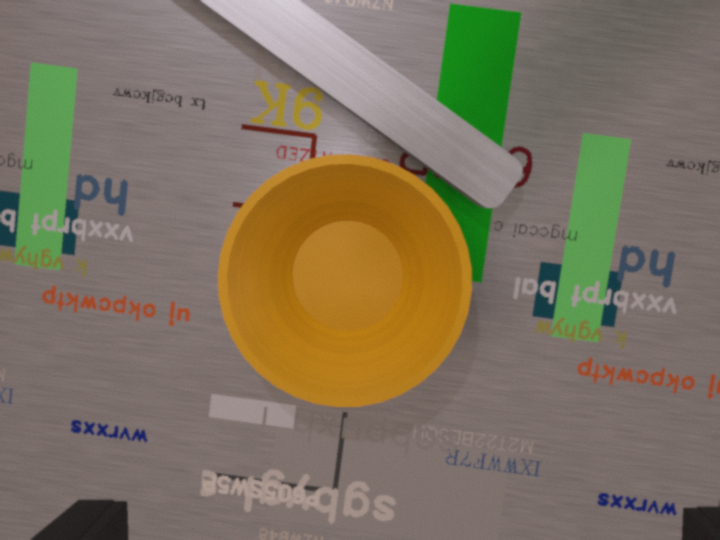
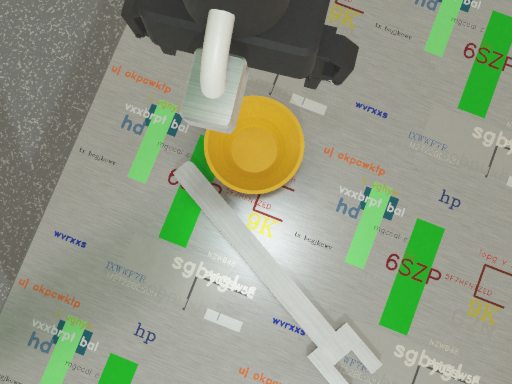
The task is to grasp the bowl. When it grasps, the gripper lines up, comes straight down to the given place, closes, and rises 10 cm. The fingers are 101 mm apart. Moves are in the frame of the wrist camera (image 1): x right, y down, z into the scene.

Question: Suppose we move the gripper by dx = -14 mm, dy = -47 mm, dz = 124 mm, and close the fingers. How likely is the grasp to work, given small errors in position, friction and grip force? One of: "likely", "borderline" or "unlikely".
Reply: unlikely

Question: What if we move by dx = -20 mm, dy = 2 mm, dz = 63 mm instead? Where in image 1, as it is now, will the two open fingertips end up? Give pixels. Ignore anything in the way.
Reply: (133, 457) and (499, 461)
